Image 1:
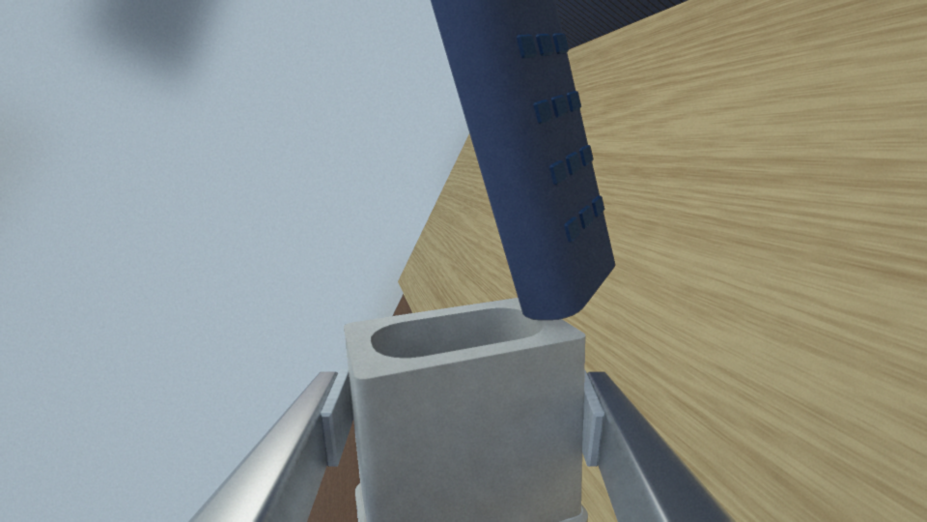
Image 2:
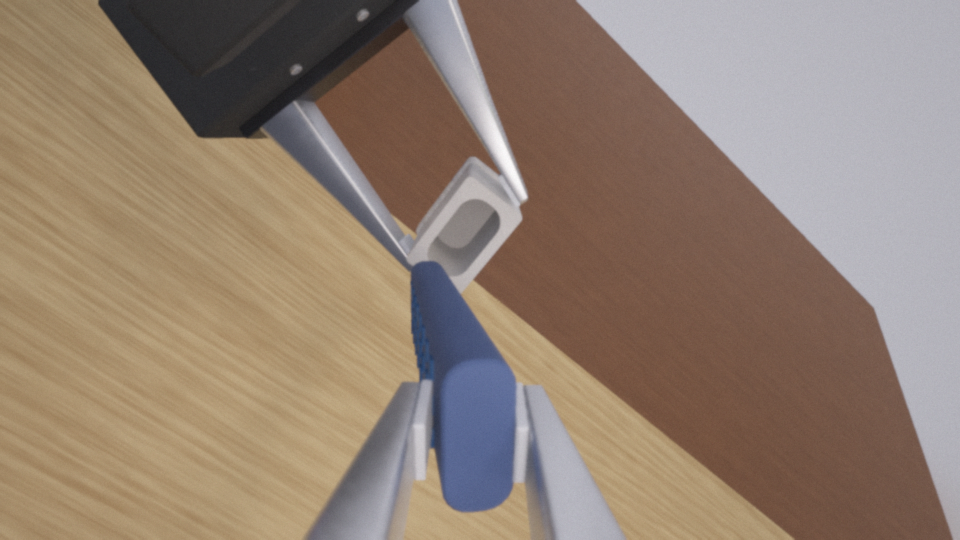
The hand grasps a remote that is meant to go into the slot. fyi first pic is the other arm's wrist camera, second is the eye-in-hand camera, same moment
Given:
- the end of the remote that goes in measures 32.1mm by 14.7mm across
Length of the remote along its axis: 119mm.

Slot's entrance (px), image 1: (458, 329)
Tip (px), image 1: (571, 289)
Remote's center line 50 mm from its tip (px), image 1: (515, 73)
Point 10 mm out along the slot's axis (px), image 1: (456, 285)
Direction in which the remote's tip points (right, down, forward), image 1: [0.30, 0.92, 0.26]
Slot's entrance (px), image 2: (463, 238)
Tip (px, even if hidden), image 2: (427, 296)
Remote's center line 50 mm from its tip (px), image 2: (440, 331)
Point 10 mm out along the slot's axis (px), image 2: (462, 246)
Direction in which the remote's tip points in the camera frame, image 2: [-0.19, -0.18, 0.97]
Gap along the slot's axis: 4 mm
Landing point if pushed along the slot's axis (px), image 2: (428, 293)
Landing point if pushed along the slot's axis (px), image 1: (571, 306)
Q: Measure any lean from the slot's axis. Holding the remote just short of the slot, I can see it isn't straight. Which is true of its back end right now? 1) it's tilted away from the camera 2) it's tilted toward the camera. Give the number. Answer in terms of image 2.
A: 2
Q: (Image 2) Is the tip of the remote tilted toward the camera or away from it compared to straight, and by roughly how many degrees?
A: Away from the camera, 12°
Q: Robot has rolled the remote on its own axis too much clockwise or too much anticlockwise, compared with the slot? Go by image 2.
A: anticlockwise
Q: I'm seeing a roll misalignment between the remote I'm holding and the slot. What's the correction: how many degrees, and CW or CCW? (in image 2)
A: 36° CW
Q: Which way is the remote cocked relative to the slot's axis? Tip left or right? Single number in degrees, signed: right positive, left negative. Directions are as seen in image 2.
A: -9
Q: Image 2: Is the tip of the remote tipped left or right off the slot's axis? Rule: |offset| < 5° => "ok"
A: Left
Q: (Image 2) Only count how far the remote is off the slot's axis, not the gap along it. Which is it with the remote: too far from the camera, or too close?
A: Too far from the camera, 28 mm.
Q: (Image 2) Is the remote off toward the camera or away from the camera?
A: away from the camera
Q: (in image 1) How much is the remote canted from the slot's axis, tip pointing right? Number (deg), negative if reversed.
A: 15
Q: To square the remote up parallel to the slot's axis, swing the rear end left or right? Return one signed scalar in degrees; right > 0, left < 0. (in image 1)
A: 15
